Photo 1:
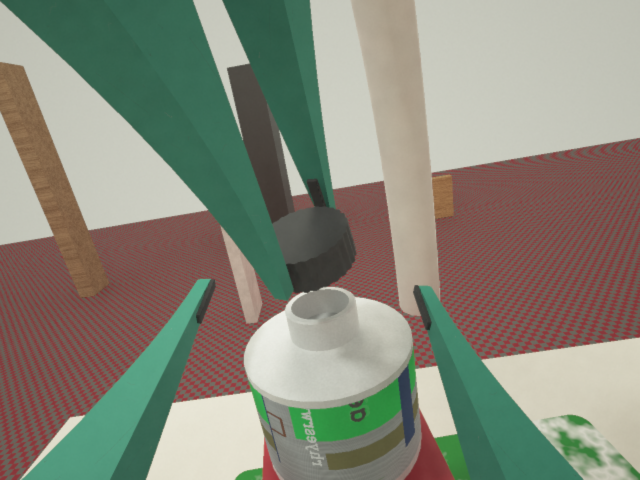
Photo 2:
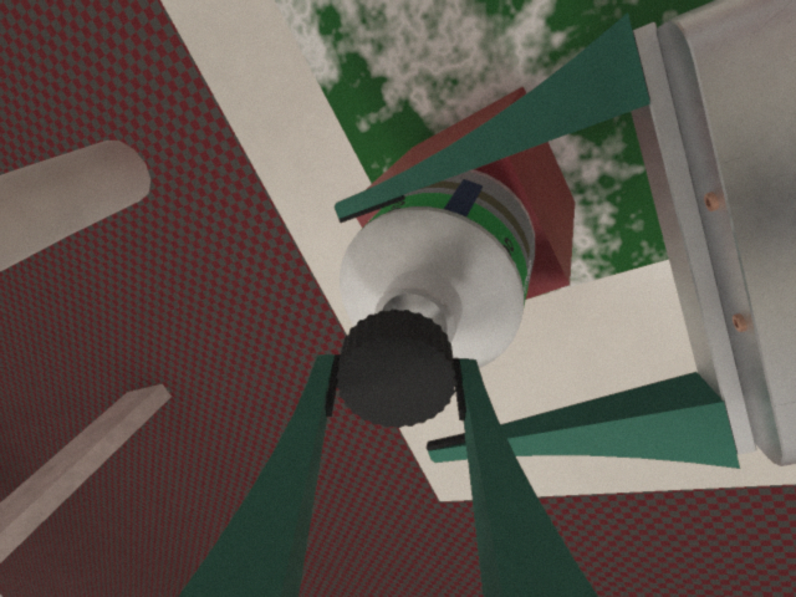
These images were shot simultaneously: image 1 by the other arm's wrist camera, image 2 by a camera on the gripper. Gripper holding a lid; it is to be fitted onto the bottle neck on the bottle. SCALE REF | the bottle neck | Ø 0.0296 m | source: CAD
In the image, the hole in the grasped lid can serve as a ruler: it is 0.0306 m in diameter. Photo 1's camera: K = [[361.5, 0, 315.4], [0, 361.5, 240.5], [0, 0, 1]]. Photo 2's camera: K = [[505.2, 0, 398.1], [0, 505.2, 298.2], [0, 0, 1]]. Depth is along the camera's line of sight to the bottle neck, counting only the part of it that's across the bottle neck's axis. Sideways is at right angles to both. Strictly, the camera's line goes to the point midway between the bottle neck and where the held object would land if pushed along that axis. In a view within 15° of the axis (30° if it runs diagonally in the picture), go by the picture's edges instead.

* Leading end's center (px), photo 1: [312, 260]
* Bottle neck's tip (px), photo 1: [319, 303]
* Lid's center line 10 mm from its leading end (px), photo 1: [304, 241]
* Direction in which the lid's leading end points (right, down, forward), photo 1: [0.29, 0.78, 0.56]
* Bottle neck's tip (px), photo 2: [413, 323]
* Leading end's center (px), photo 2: [396, 355]
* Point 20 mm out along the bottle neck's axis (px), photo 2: [395, 357]
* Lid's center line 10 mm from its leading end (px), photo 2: [396, 376]
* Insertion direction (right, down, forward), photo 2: [0.31, -0.50, 0.81]
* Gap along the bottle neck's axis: 19.3 mm
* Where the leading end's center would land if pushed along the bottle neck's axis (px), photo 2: [413, 323]
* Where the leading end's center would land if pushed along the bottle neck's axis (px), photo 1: [320, 303]

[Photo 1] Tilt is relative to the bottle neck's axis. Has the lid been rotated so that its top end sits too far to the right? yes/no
no

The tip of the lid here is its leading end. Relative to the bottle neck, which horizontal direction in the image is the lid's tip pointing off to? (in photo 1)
Right

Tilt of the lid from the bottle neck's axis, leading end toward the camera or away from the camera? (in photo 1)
Away

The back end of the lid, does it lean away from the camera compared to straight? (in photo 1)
No

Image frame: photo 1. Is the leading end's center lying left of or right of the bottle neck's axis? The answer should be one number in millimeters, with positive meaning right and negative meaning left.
0.2
